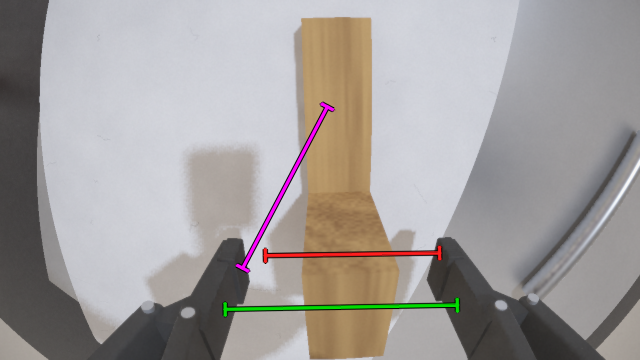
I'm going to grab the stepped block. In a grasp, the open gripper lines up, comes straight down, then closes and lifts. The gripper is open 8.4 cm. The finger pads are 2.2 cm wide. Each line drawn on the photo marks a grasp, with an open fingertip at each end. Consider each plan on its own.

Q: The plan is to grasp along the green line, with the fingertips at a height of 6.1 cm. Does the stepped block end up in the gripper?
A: Yes.

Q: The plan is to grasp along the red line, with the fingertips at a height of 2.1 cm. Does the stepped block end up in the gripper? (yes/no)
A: yes
